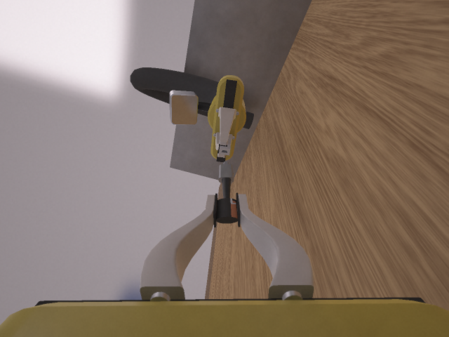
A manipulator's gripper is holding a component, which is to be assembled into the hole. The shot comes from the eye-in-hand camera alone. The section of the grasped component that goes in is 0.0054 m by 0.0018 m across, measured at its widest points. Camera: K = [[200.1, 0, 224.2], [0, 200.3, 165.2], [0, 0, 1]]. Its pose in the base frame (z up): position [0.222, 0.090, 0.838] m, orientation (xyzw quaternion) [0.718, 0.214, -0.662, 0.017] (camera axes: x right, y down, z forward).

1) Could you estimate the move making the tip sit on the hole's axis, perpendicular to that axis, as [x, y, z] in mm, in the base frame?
[0.1, 0.8, 2.6]

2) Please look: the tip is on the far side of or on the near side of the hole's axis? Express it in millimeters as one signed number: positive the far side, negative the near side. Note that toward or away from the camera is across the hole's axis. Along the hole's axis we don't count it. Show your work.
Tip at [225, 162], hole at [224, 151]
Gap along the axis ≈ 19.9 mm
Pushed straight in, it lands at [226, 152]
Its miss has a component of 1.2 px to the far side
Scale that way ≈ 0.91 px/mm
Offset = 1.2 / 0.91 = 1.3 mm
Answer: 1.3

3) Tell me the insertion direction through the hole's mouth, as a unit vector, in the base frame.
[-0.98, 0.19, -0.02]

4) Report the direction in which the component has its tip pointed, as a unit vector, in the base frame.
[-1.00, 0.06, -0.01]

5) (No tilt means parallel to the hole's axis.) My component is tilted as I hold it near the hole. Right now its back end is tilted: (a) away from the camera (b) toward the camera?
b

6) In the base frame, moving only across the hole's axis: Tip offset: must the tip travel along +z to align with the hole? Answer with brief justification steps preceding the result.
Move right ≈ -2.4 mm, along [0.06, 0.19, -0.98]
Move to the far side ≈ -1.3 mm, along [-0.18, -0.96, -0.20]
z: -2.4 × -0.98 + -1.3 × -0.2 = 2.6 mm
Answer: yes
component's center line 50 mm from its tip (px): [226, 189]
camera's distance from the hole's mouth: 20.0 cm
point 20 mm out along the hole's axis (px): [223, 160]
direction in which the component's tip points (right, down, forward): [0.00, -0.38, 0.93]
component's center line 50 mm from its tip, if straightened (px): [222, 196]
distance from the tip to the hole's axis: 2.7 mm
